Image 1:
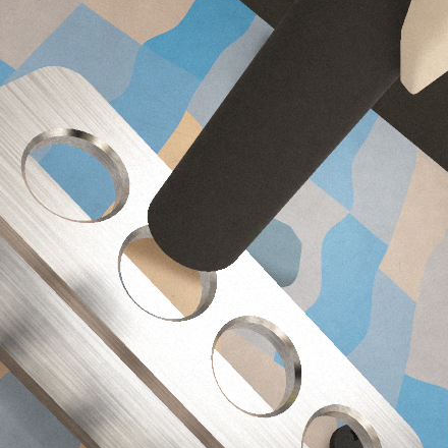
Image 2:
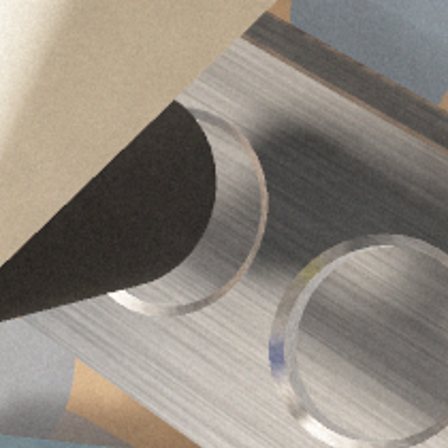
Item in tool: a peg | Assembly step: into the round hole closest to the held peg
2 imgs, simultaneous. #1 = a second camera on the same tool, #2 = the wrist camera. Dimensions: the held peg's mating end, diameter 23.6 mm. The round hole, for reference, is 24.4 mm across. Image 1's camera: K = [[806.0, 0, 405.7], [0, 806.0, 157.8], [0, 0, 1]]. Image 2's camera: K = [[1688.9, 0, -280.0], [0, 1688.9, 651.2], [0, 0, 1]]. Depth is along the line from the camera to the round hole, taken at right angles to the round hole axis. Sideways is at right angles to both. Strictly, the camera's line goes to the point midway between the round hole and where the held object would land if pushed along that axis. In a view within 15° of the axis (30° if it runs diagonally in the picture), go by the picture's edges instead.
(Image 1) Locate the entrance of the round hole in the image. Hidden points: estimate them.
[169, 271]

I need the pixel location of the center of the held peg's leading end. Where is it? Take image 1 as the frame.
[196, 227]

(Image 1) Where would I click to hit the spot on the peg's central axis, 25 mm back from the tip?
[248, 163]

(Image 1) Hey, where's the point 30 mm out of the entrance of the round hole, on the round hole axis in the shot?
[230, 216]

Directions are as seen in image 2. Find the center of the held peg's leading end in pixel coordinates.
[120, 188]

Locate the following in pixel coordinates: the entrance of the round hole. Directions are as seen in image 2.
[169, 213]

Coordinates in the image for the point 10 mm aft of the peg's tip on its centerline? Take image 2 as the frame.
[86, 193]

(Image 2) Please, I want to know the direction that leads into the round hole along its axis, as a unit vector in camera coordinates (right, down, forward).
[0.64, -0.17, 0.75]

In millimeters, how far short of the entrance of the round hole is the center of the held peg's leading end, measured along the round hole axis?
24 mm

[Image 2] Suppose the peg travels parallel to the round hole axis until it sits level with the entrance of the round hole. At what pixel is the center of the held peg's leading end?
[207, 193]

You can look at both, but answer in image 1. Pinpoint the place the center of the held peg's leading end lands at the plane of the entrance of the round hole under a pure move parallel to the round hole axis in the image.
[148, 271]

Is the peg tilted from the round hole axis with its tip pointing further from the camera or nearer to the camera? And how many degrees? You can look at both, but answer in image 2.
5 degrees further

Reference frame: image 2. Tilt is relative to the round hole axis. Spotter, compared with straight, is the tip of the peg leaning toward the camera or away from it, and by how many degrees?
Away from the camera, 5°

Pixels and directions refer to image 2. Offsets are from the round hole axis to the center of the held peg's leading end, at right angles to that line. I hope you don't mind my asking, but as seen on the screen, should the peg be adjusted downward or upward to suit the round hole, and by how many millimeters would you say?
Downward, 3 mm

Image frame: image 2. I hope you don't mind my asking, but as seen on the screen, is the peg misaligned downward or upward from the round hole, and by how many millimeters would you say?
Upward, 3 mm

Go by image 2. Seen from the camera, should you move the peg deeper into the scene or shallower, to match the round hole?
Deeper
